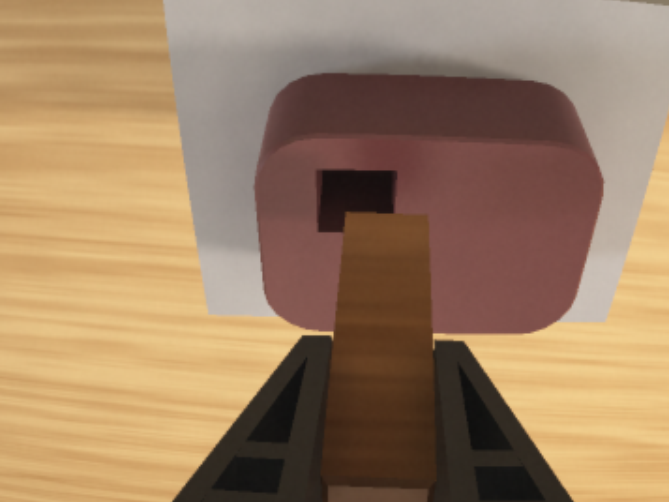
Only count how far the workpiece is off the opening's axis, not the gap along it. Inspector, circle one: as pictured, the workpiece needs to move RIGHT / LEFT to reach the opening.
Left
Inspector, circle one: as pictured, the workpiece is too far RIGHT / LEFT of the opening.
Right
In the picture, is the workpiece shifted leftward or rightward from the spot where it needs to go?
It's shifted rightward.
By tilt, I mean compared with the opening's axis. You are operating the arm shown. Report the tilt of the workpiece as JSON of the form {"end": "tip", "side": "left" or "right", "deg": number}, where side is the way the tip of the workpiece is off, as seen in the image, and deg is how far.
{"end": "tip", "side": "right", "deg": 2}
